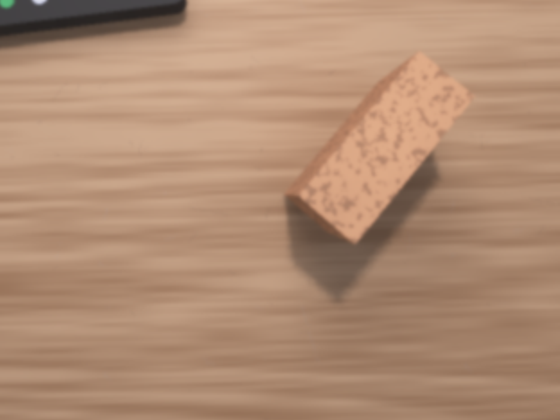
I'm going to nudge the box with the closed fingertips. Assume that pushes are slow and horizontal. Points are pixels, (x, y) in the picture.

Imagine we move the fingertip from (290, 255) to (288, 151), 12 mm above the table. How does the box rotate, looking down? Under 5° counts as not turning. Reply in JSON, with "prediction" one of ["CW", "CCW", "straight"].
{"prediction": "CW"}
